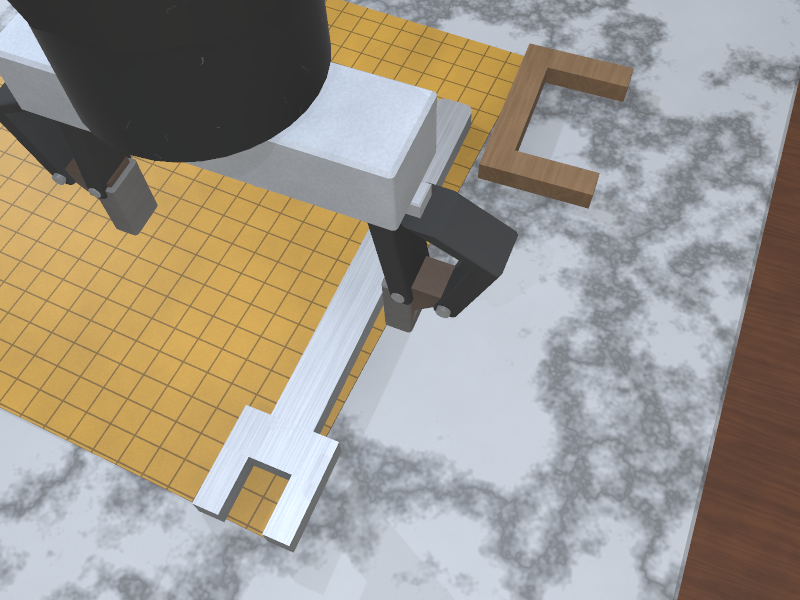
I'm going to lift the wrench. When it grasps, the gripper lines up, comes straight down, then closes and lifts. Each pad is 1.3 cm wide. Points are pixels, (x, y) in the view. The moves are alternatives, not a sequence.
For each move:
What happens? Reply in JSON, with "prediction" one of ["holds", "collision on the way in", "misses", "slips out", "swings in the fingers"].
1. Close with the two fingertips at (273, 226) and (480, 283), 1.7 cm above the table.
{"prediction": "misses"}
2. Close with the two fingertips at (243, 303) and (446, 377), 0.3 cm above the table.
{"prediction": "holds"}
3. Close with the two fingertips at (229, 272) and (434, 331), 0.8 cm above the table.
{"prediction": "holds"}
